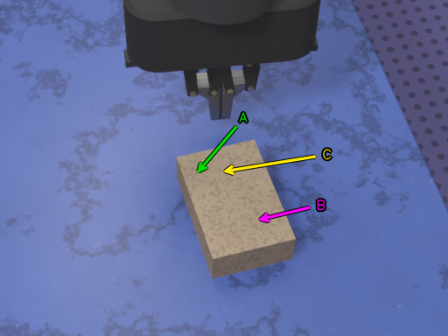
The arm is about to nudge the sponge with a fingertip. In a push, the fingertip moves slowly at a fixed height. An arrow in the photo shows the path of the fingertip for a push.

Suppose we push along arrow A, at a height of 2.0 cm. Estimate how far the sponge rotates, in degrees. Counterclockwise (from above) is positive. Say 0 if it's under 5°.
17
